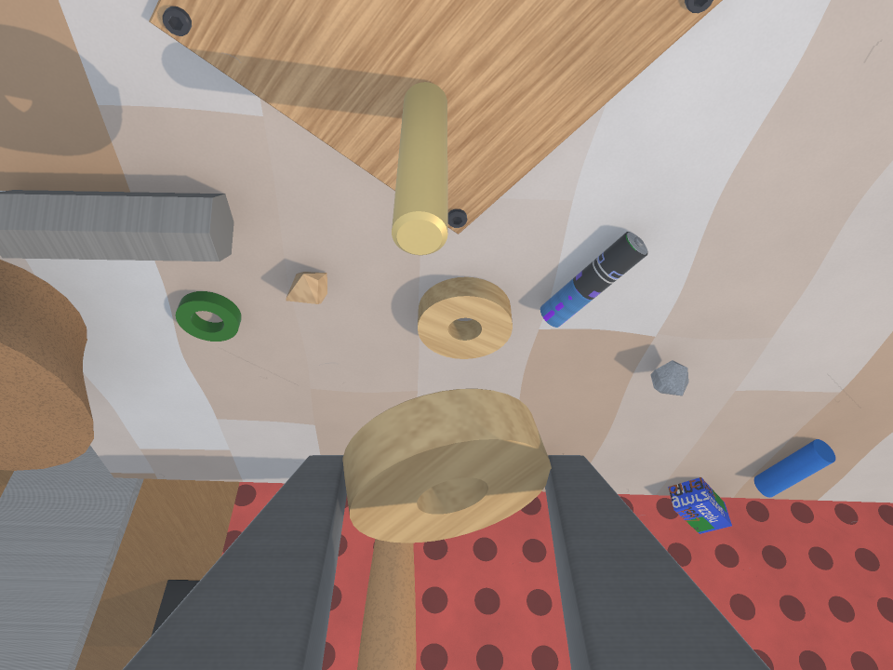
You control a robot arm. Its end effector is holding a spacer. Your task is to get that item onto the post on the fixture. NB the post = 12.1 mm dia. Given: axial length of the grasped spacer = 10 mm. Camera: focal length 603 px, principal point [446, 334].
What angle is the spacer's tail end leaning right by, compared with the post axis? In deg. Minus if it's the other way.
13
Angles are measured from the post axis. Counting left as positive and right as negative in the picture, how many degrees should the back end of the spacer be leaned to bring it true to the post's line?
13°
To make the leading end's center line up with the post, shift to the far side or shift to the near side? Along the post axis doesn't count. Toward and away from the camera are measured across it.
Near side
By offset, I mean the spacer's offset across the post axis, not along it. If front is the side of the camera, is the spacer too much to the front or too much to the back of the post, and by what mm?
Too much to the back, 14 mm.
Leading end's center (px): [440, 447]
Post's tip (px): [419, 237]
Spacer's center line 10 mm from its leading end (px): [452, 496]
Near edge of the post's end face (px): [419, 219]
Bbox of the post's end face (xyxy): [396, 219, 442, 254]
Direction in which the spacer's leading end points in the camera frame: [-0.23, -0.74, 0.64]
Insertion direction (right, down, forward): [0.00, -0.75, 0.66]
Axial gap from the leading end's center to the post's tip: 43 mm
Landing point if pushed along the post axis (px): [441, 285]
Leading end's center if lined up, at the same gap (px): [412, 403]
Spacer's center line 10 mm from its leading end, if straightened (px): [439, 497]
